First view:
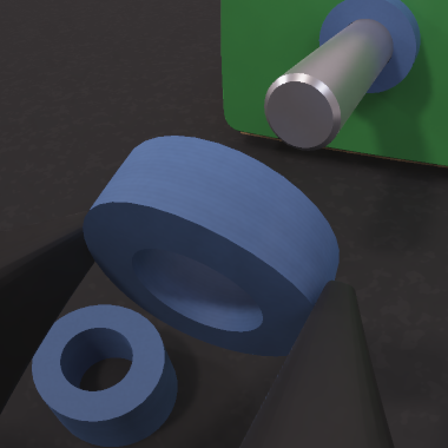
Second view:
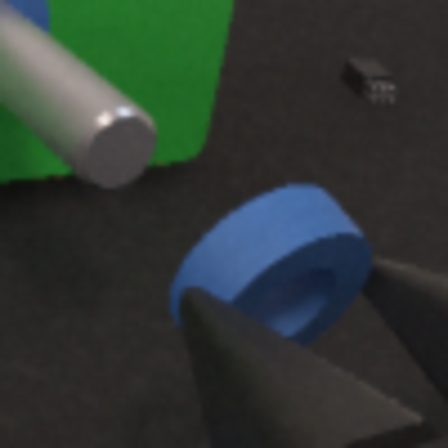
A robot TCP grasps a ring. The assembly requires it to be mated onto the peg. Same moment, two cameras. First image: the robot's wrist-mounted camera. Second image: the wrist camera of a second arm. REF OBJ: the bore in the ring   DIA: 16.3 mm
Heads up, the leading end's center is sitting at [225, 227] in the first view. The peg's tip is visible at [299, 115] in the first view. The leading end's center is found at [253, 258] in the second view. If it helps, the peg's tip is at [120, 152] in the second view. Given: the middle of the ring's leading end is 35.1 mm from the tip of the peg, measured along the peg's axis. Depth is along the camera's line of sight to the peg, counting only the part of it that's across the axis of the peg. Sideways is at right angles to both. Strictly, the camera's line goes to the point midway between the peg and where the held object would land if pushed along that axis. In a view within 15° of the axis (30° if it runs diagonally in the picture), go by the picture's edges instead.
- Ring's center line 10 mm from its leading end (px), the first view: [195, 293]
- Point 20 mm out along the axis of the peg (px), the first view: [253, 165]
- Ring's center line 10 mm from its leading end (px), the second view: [289, 307]
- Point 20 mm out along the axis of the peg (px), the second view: [184, 209]
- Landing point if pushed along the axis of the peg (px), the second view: [134, 152]
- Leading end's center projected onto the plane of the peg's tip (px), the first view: [313, 119]
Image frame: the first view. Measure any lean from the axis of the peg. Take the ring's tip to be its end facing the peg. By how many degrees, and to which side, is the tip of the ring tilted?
11° to the left
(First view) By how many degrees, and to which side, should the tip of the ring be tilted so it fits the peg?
11° to the right
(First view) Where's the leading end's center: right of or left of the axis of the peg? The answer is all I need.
Right
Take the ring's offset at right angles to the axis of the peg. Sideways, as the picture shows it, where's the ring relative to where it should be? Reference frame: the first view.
Too far right
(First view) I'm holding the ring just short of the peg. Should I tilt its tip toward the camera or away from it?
Away from the camera.
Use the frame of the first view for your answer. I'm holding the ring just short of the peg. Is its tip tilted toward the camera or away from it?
Toward the camera.
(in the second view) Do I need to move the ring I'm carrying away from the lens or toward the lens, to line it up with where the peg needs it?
I need to move it toward the lens.
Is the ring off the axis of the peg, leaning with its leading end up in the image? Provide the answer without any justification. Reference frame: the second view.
Yes
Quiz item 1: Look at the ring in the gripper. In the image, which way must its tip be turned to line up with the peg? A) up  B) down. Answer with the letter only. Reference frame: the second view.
B
